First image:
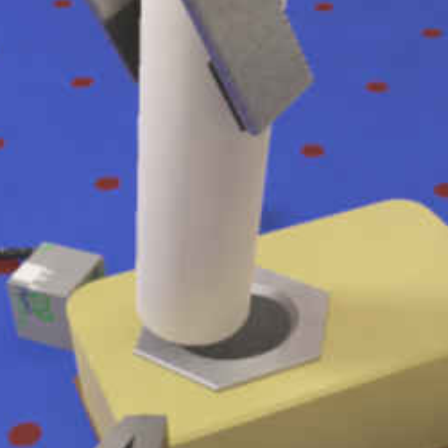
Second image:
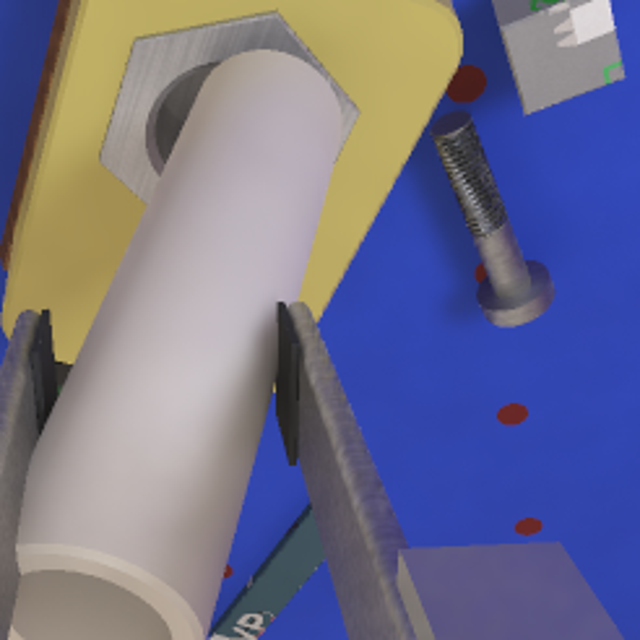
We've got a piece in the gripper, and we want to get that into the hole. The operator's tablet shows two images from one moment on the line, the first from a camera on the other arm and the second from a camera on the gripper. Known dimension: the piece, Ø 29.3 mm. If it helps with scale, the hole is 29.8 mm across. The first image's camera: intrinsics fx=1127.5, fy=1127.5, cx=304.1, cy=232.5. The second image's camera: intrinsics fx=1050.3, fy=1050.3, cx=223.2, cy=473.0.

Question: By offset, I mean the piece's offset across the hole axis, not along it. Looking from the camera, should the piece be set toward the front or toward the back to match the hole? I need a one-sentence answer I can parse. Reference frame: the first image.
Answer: It should be set toward the front.
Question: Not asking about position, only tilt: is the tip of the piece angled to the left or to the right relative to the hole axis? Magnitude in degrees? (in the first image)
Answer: Left, 8 degrees
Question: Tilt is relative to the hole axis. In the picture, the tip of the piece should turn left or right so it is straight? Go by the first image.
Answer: right
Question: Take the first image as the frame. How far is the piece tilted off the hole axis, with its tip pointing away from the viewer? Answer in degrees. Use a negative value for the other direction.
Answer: 12
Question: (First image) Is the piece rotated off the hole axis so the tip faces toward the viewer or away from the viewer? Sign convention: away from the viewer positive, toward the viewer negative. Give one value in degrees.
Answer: 12
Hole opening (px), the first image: (234, 319)
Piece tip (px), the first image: (193, 302)
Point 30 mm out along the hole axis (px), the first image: (224, 221)
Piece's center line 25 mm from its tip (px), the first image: (197, 232)
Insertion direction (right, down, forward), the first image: [0.05, 0.85, 0.53]
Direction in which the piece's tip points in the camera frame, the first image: [-0.11, 0.72, 0.68]
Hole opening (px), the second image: (227, 138)
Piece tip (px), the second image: (268, 122)
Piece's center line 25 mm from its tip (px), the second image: (242, 192)
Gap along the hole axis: 5.4 mm
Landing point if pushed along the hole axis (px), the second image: (266, 107)
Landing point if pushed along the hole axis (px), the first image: (195, 318)
